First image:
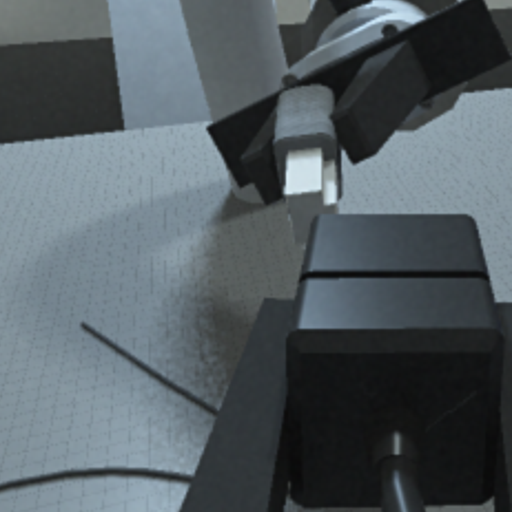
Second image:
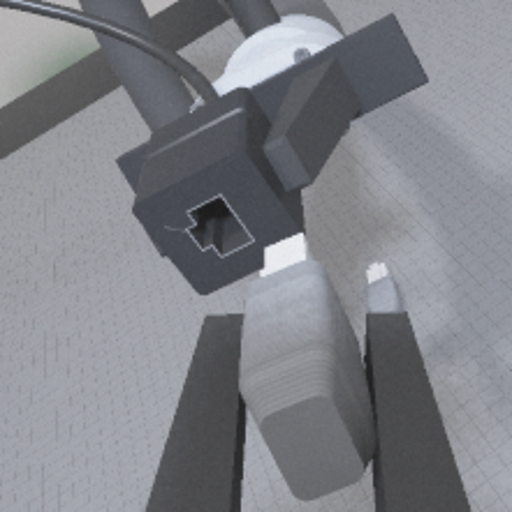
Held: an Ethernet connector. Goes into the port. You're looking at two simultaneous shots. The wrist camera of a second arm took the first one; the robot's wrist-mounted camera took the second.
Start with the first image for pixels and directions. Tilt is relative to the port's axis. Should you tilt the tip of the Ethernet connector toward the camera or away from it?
toward
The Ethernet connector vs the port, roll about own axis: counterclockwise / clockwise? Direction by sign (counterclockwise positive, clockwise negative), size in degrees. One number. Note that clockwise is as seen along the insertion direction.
-7
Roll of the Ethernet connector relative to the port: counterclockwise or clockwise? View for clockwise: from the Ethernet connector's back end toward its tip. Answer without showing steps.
Clockwise
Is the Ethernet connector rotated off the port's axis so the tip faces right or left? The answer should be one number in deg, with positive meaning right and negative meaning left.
6
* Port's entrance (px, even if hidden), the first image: (393, 288)
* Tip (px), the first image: (307, 218)
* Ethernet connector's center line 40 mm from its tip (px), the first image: (310, 112)
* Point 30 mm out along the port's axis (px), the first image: (392, 202)
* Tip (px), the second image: (298, 269)
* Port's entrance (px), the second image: (221, 226)
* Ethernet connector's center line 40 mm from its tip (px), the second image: (311, 438)
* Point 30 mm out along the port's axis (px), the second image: (213, 339)
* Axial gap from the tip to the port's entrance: 23 mm
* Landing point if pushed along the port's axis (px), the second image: (291, 191)
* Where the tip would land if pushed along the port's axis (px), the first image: (291, 288)
